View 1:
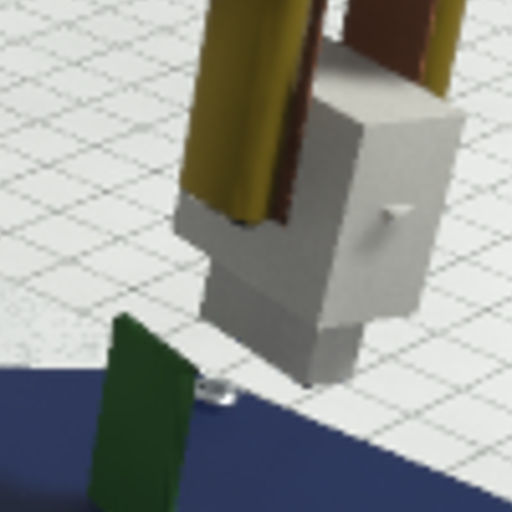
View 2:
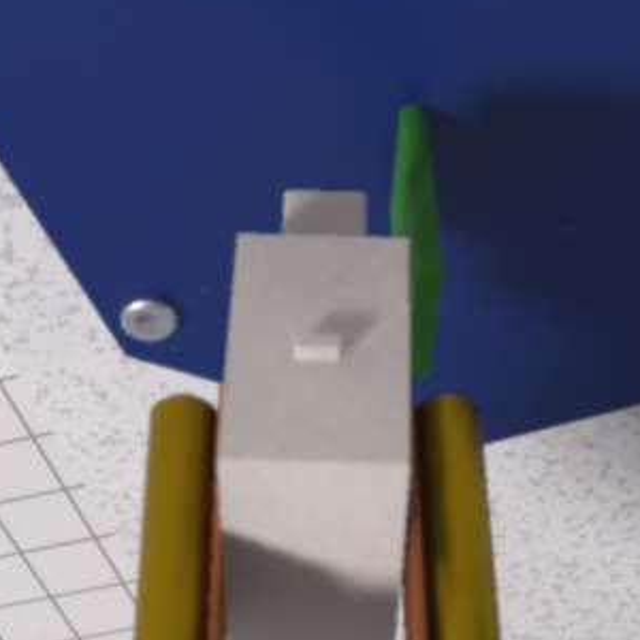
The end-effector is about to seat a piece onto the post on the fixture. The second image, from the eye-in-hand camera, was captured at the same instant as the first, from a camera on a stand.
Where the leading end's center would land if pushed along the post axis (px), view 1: (272, 357)
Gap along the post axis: 1 mm
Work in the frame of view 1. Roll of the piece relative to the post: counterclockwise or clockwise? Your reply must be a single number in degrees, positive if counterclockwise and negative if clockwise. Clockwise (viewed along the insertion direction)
2
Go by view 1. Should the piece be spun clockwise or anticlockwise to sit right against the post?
clockwise
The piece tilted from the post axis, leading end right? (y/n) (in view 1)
No
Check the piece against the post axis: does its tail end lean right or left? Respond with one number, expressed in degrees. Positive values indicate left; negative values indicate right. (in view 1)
-3
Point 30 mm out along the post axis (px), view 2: (450, 566)
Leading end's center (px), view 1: (273, 348)
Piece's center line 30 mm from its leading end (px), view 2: (314, 516)
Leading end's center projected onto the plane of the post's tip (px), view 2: (323, 264)
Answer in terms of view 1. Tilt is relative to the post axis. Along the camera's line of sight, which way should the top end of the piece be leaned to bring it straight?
Toward the camera
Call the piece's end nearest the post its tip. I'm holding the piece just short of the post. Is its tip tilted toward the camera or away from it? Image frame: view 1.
Toward the camera.
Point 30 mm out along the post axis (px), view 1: (192, 114)
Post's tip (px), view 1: (156, 338)
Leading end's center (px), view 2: (324, 272)
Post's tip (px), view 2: (425, 328)
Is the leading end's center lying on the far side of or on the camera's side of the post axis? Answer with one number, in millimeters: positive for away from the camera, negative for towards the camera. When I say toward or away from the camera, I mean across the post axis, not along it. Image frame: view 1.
0
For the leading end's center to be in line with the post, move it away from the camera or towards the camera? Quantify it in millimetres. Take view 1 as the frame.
0 mm
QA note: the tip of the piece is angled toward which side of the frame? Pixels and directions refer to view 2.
Right
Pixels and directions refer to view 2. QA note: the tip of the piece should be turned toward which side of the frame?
Left
